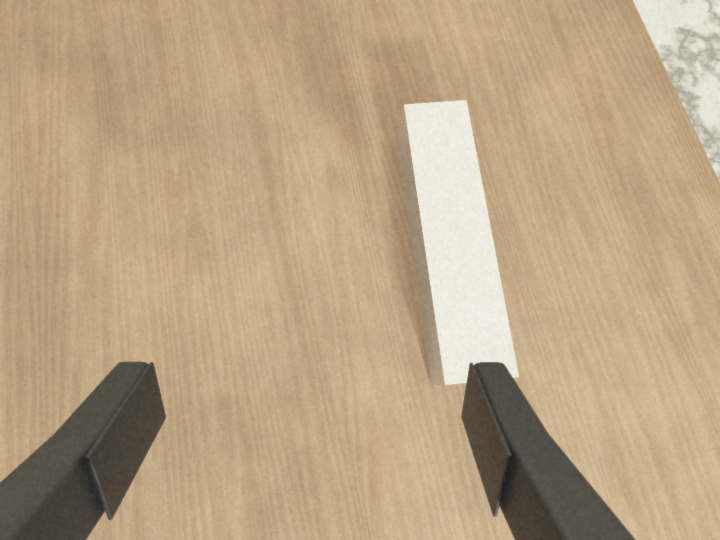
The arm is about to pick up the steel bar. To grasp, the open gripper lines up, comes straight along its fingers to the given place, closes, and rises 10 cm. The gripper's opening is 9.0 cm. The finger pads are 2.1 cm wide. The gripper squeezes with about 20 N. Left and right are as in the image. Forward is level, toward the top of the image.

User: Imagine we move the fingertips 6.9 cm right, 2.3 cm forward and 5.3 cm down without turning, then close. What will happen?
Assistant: It swings in the fingers, since they grip too far from its center of mass.

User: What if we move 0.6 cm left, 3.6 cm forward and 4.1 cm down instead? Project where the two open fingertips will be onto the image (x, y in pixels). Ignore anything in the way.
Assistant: [197, 297] and [417, 298]

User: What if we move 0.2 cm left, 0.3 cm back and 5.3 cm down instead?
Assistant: [210, 396] and [427, 396]

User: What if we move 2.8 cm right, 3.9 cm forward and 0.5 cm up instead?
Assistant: [261, 258] and [552, 261]

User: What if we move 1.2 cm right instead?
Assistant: [201, 390] and [504, 390]

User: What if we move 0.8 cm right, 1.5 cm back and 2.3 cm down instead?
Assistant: [209, 434] and [473, 434]

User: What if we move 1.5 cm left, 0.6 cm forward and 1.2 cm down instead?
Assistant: [131, 372] and [409, 372]
